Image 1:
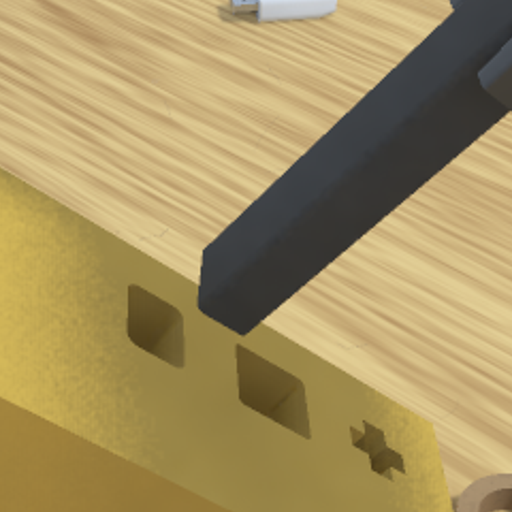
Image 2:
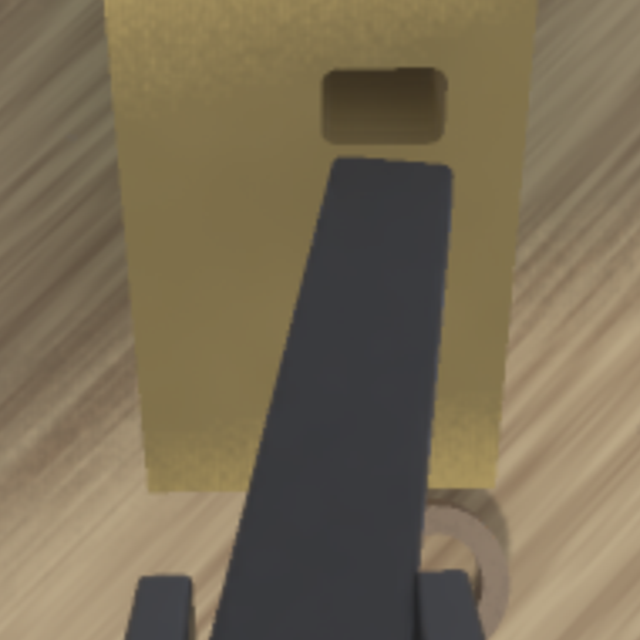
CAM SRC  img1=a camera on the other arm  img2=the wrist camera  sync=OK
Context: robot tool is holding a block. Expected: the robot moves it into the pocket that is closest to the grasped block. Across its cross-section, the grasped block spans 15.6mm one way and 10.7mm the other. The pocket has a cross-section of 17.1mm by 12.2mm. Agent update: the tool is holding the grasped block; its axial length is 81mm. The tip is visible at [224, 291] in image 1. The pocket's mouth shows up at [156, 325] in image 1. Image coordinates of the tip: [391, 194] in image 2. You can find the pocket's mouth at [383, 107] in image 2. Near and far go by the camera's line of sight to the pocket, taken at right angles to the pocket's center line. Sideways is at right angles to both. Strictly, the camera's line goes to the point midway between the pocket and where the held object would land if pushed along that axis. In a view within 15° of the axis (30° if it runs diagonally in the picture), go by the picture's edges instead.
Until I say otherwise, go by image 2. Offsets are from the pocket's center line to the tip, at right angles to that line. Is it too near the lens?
No

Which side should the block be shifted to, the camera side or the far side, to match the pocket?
The camera side, 5.3 mm.
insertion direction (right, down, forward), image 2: [-0.01, -0.44, 0.90]

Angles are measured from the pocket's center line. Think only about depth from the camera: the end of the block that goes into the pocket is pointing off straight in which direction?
Away from the camera
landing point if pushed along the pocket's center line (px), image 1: [180, 338]
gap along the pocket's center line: 12.8 mm
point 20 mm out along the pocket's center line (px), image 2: [395, 192]
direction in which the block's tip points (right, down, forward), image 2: [0.16, -0.43, 0.89]
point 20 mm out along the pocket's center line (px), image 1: [225, 249]
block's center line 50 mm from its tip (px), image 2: [338, 505]

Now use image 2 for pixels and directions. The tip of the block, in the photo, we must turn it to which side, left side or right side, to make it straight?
left

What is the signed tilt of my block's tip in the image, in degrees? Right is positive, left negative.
10°
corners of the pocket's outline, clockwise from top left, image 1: [128, 279], [183, 311], [185, 372], [127, 340]
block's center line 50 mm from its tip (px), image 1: [430, 106]
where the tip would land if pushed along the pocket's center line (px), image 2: [384, 140]
